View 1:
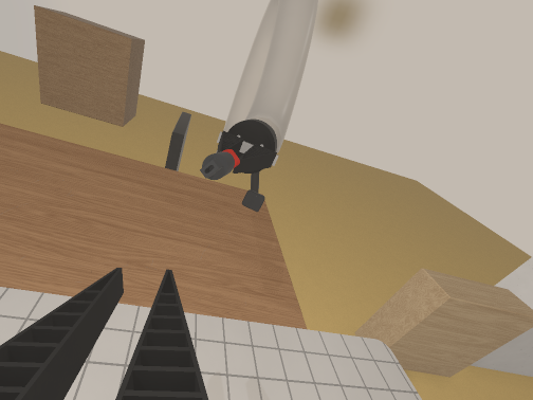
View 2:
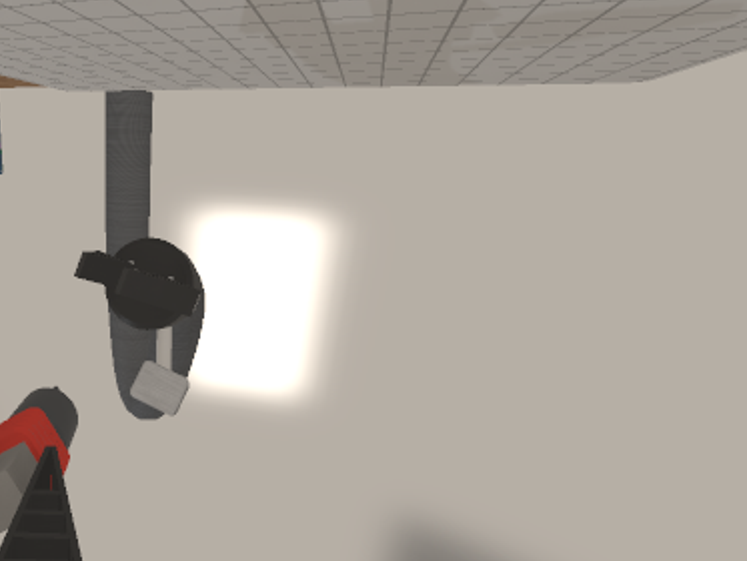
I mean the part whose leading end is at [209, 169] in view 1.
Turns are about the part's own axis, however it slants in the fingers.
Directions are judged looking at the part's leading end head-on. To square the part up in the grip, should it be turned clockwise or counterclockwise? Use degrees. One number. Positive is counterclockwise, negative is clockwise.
31

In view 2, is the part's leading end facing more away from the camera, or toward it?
away

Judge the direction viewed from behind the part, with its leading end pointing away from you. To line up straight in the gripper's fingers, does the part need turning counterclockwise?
no

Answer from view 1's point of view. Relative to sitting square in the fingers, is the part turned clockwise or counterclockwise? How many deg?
clockwise, 31 deg

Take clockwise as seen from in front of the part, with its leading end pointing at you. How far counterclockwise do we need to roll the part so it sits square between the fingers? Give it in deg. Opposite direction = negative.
31

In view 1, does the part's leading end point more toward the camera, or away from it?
toward
